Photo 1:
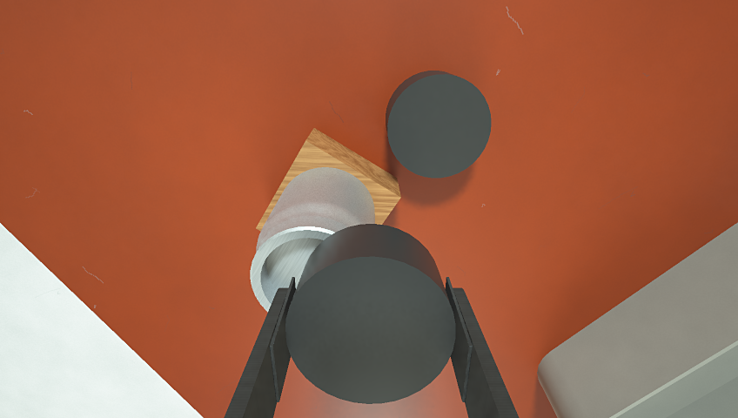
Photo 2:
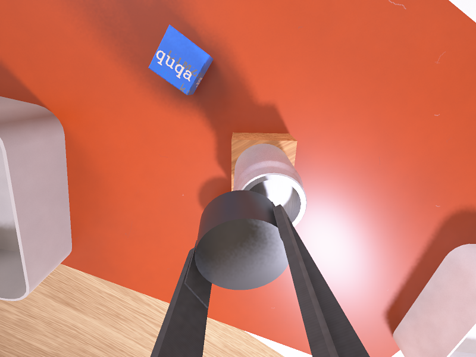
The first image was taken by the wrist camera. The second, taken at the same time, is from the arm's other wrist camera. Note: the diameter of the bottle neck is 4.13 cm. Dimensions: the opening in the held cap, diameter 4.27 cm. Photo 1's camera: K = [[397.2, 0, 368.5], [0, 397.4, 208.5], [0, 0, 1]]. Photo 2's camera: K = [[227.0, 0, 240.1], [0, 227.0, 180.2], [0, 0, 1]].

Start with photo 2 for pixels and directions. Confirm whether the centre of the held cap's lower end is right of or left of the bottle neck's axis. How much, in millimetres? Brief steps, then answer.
Leading end at [240, 224], bottle neck at [271, 206]
Gap along the axis ≈ 3.2 mm
Pushed straight on, it lands at [240, 221]
Its miss has a component of 32.8 px left
Scale that way ≈ 1.7 px/mm
Offset = 32.8 / 1.7 = 19.3 mm
So: left, 19.3 mm

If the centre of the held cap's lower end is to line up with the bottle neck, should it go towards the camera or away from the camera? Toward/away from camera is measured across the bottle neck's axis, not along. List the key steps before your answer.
Photo 2: leading end at [240, 224], bottle neck at [271, 206]
Photo 1: leading end at [370, 289], bottle neck at [310, 282]
Let g be the gap along the axis, d the offset away from photo 2's camera, and s the offset to the right in photo 2
s ≈ -19.3 mm
In photo 2 it looks 5.8 mm out along the axis: 0.5 g + 0.86 d + 0.12 s = 5.8
In photo 1 it looks -2.1 mm out along the axis: 0.56 g - 0.82 d - 0.12 s = -2.1
Solving: g = 3.2 mm, d = 7.6 mm
So: towards

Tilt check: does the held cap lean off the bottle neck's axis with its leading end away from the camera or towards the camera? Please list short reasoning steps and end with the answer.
Leading end at [240, 224]
20 mm back along its center line: [242, 249]
If it were straight, that would be at [240, 247]
The difference has a component of 2.7 px away from the camera
At about 1.61 px/mm, that's 2.7 / 1.61 = 1.7 mm
Its back end leans asin(1.7 / 20) = 5° that way, so its leading end points towards the camera
So: towards

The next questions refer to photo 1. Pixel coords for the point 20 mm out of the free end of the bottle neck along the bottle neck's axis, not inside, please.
[300, 319]

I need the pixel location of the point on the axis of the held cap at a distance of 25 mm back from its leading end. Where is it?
[370, 333]

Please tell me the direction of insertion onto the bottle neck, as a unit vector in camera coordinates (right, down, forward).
[0.00, -0.39, 0.92]

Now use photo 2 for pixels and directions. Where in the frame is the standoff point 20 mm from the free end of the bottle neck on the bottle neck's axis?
[276, 226]

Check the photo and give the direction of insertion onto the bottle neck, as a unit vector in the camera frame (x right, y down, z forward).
[0.00, -0.39, 0.92]

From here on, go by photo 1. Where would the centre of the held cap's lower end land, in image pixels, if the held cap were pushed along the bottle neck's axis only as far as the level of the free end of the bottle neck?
[370, 283]
